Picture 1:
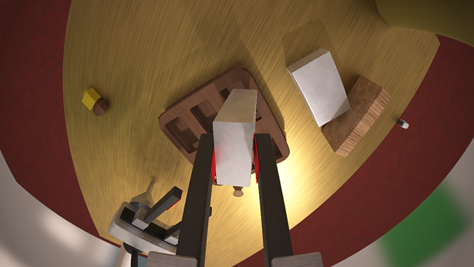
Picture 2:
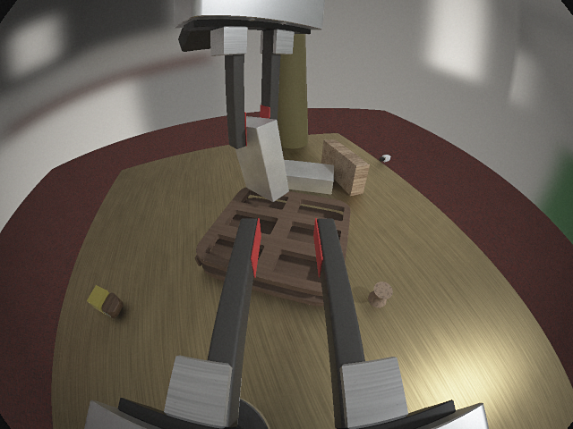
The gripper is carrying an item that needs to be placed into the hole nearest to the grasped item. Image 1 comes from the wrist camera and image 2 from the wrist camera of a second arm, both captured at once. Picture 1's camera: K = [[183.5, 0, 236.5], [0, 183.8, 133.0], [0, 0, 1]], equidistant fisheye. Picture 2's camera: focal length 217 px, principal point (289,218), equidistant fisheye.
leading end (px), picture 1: (244,112)
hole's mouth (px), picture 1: (241,105)
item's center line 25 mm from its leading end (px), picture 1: (241,121)
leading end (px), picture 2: (266,189)
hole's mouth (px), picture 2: (264,199)
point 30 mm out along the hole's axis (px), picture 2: (263,179)
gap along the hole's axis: 15.2 mm
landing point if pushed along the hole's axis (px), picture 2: (267,199)
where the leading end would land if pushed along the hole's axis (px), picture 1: (243,107)

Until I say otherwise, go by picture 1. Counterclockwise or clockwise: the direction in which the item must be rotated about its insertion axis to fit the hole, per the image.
counterclockwise

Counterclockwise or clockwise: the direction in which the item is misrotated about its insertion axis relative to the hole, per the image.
clockwise

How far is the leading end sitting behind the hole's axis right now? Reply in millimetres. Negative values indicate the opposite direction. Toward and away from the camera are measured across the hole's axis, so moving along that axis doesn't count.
2.0

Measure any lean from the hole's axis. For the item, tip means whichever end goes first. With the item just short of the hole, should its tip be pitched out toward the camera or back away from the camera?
Out toward the camera

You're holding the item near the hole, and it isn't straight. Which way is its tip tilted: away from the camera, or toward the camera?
away

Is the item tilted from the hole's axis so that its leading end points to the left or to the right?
right

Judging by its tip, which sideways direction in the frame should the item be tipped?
Left
